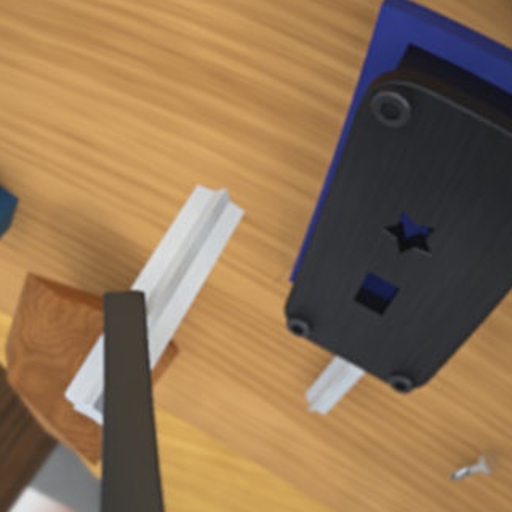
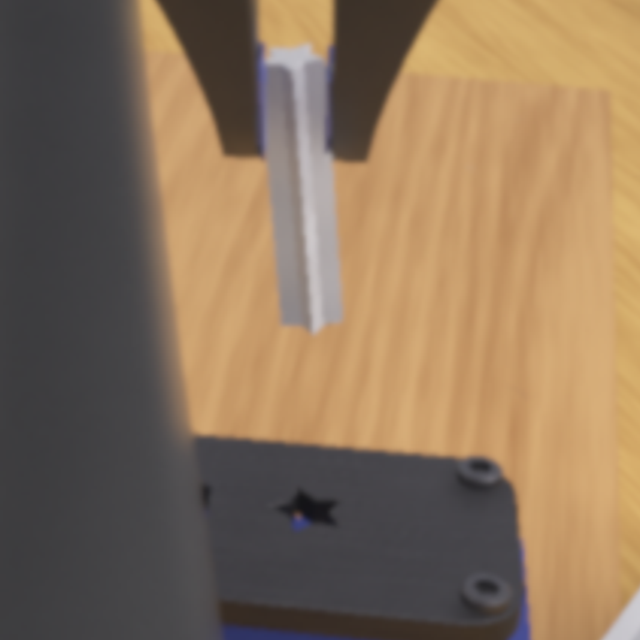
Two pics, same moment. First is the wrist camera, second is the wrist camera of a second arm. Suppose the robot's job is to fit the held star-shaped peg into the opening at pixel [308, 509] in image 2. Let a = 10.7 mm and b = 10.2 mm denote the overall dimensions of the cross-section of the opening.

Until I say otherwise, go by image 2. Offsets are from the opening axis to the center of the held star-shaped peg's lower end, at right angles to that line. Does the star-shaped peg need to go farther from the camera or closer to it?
Closer to the camera, by 34.4 mm.

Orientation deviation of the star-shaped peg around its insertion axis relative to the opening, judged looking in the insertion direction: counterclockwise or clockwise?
counterclockwise

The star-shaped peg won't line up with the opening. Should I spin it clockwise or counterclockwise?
Spin it 24° clockwise.

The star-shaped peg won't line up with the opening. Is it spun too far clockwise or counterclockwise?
It's spun 24° too far counterclockwise.

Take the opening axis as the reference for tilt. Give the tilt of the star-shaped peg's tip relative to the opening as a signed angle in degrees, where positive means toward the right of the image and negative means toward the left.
+7°

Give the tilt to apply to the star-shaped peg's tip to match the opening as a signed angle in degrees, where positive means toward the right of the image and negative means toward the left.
-7°

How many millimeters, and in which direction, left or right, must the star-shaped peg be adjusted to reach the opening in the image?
1.5 mm, right

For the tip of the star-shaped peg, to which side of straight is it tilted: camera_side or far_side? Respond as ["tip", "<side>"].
["tip", "far_side"]

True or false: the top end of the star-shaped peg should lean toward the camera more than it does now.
False
